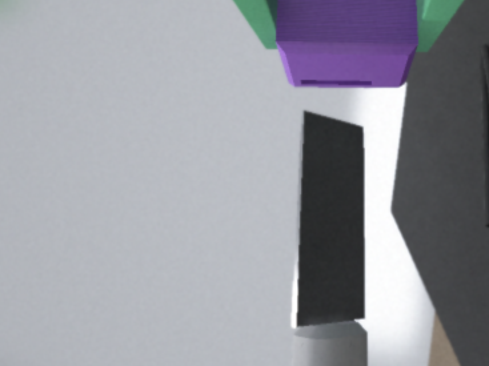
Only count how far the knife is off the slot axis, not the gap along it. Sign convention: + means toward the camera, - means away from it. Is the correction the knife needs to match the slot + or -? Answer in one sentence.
The correction is -.
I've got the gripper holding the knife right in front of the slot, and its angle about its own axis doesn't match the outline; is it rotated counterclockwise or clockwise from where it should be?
It's rotated 39° clockwise from where it should be.
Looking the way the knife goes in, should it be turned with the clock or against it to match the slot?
Against it
